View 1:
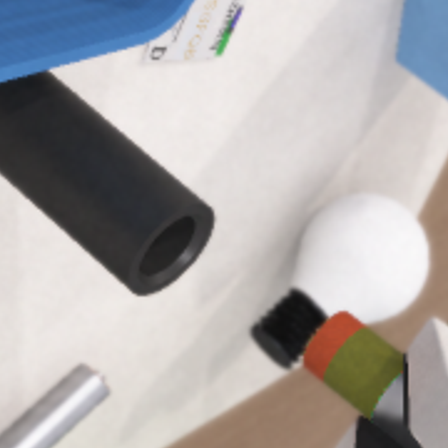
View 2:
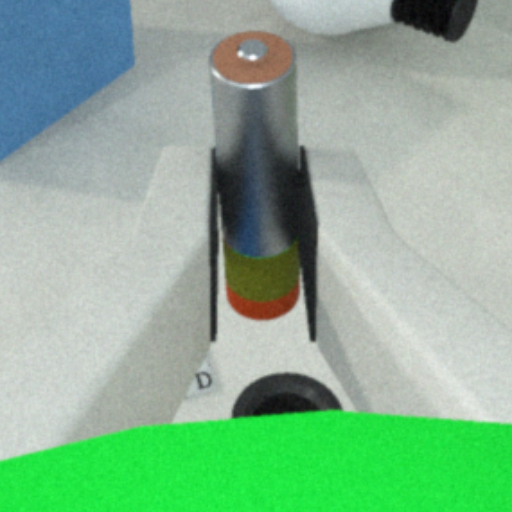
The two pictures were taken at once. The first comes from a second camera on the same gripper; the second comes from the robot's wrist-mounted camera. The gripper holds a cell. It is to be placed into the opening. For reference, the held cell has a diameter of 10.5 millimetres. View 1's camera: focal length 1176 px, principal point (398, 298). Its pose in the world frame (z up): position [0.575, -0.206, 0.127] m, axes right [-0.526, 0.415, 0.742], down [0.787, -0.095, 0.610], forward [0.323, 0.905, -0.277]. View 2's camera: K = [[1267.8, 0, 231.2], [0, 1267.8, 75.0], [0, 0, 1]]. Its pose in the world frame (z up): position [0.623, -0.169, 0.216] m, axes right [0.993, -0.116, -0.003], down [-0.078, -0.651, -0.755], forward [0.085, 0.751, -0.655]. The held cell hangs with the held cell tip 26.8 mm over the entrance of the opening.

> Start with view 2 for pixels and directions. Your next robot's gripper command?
Swing the cell's tail end 2° right, pivoting on its leading end. Move the cell 4.3 mm right and 2.7 mm to the near side. Then guide it straight in.
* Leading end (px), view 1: (323, 337)
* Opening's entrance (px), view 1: (172, 250)
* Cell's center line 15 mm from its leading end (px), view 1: (401, 399)
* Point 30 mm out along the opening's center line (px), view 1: (315, 374)
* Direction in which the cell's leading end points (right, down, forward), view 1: [-0.77, -0.58, 0.29]
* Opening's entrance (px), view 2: (288, 419)
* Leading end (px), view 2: (263, 292)
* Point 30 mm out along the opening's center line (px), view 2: (293, 294)
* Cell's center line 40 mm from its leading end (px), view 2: (253, 81)
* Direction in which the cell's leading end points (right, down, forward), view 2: [0.04, 0.75, 0.65]
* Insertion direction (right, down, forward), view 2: [0.00, 0.76, 0.66]
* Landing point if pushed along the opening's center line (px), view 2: (260, 403)
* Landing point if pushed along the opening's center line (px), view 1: (197, 229)
